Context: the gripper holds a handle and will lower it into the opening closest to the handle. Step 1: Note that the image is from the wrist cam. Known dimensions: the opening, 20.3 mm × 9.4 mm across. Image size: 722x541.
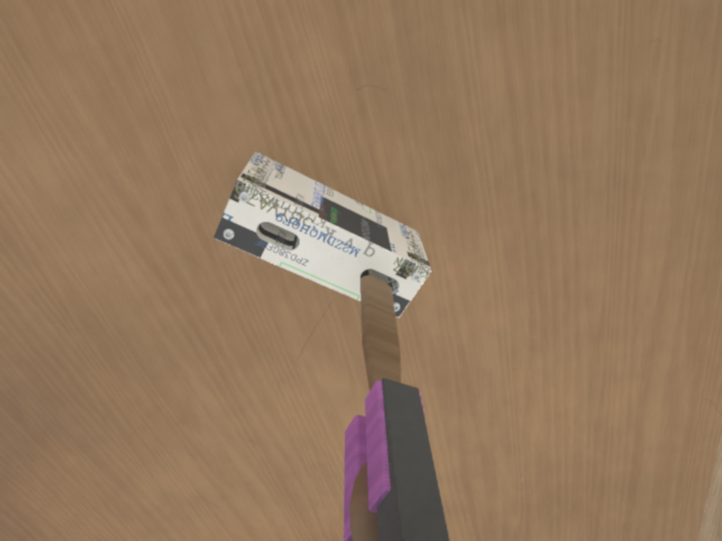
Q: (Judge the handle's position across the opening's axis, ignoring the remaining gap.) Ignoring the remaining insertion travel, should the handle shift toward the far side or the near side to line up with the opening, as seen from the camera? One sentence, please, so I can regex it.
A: It should shift toward the far side.
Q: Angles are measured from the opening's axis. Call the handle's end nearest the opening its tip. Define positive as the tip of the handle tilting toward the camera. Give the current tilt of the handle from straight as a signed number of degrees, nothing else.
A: 2.8
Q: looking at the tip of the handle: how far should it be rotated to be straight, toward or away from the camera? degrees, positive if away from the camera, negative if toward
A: +2.8°
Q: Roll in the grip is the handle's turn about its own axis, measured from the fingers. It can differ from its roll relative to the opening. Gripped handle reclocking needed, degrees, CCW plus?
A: +4.9°
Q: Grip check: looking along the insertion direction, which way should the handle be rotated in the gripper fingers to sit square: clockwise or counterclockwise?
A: Counterclockwise
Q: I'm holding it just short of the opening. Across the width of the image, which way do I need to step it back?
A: To the right.
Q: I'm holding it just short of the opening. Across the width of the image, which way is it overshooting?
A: To the left.
